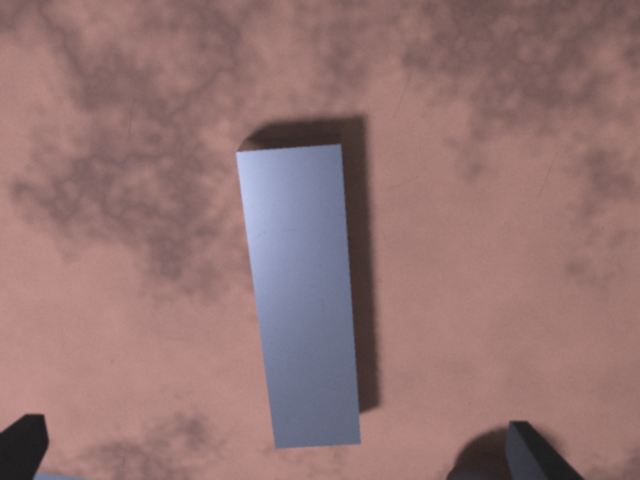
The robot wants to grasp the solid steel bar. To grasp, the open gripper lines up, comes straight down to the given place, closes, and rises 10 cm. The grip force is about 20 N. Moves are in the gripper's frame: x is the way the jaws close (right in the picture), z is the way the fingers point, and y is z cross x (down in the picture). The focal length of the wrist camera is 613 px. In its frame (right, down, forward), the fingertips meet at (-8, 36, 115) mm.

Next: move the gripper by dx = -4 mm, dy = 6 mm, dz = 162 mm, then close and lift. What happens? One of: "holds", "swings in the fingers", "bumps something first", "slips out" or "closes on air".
swings in the fingers

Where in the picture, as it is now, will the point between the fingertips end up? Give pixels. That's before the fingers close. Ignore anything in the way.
(297, 197)

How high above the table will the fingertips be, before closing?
12 mm
